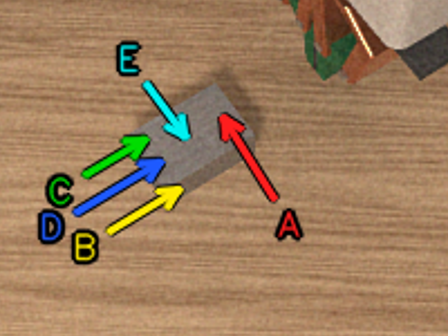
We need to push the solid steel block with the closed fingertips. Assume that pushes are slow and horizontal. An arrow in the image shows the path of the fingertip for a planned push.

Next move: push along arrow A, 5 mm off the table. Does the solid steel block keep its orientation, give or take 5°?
No

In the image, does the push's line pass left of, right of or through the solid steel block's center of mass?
Right of it

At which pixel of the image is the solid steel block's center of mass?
(191, 144)

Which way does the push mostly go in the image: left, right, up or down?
up
